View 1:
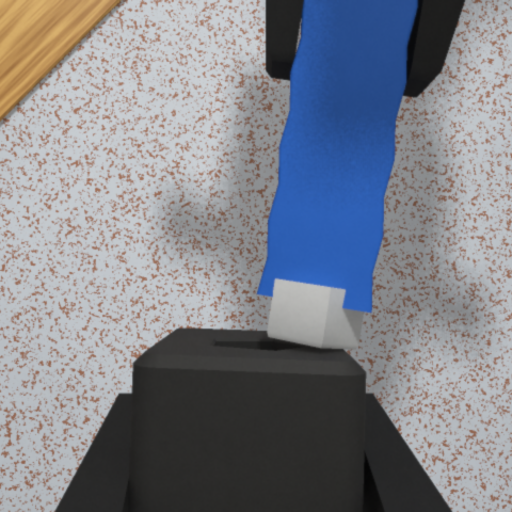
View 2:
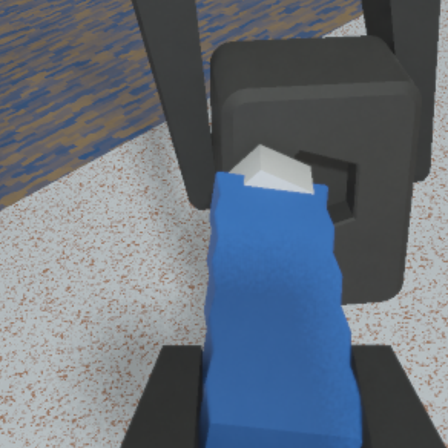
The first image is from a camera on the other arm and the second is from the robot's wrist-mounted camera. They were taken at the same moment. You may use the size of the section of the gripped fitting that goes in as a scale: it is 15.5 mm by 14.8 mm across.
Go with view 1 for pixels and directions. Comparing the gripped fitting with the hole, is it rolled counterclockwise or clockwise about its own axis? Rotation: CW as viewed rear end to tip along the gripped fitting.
Clockwise
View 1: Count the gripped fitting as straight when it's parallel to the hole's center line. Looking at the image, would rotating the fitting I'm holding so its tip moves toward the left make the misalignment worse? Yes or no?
Yes
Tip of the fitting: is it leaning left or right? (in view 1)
Left.
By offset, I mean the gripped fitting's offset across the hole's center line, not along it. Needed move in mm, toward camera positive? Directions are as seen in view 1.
-3.2 mm
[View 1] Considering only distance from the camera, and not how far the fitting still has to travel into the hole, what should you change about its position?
Move it farther from the camera
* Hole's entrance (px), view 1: (257, 343)
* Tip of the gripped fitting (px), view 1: (308, 341)
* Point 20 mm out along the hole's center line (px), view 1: (260, 228)
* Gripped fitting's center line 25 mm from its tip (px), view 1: (331, 193)
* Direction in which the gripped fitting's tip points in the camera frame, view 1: [-0.15, 0.99, -0.02]
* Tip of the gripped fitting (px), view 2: (267, 183)
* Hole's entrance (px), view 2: (314, 195)
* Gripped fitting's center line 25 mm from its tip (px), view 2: (271, 268)
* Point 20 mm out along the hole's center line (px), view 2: (338, 259)
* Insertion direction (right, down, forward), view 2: [-0.13, -0.47, 0.87]
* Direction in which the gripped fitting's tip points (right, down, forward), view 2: [-0.01, -0.48, 0.88]
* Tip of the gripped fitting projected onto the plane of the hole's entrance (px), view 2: (266, 180)
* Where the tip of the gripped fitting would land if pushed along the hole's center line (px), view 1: (308, 347)
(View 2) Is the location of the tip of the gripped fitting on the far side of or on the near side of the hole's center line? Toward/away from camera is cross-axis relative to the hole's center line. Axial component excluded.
Near side
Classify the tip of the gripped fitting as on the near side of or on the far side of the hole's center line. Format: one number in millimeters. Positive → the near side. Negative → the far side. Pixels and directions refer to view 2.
6.0
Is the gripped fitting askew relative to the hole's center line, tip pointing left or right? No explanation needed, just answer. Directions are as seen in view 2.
Right
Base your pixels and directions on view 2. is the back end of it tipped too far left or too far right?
left
